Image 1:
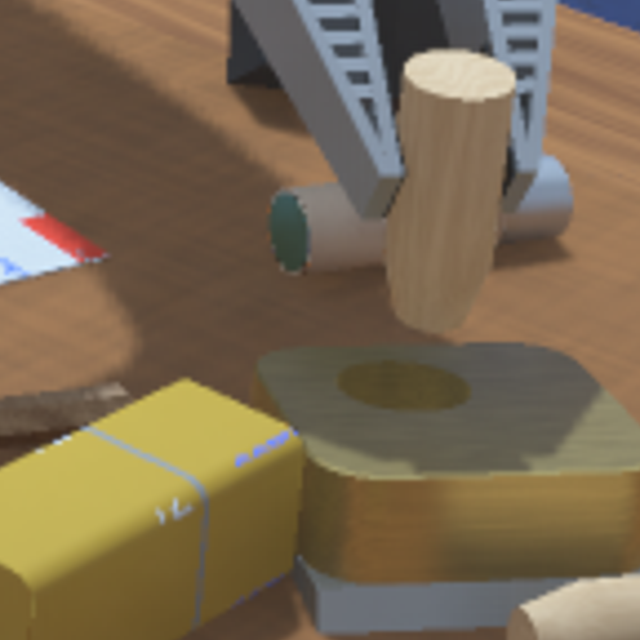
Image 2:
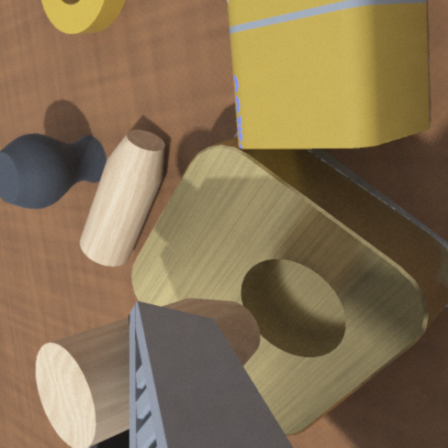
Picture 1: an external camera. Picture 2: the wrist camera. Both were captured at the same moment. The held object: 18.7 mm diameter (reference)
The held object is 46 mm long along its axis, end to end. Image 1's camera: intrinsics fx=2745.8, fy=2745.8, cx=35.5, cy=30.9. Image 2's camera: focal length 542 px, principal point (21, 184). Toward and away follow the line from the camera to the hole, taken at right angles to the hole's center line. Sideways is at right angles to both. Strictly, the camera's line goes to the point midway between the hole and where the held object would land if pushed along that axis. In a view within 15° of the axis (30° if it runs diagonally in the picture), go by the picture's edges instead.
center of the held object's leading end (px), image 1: (430, 314)
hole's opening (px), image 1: (403, 385)
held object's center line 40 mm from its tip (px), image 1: (455, 108)
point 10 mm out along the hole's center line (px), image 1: (407, 332)
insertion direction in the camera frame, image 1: [-0.04, 0.97, 0.25]
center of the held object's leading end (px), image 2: (236, 328)
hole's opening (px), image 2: (289, 308)
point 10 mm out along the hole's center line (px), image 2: (267, 326)
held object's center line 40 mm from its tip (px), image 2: (91, 384)
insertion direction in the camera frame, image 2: [0.77, -0.26, 0.58]
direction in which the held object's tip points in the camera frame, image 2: [0.86, -0.13, 0.49]
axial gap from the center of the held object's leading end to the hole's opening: 14.7 mm
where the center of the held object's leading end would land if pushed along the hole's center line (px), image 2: (269, 302)
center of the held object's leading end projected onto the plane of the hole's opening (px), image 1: (424, 393)
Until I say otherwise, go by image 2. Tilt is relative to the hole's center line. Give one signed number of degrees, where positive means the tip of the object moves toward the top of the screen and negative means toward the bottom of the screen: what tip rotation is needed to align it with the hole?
11
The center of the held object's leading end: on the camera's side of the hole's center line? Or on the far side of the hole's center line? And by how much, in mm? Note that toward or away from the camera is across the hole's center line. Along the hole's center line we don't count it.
far side, 3.0 mm
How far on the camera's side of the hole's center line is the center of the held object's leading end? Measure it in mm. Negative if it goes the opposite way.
-3.0
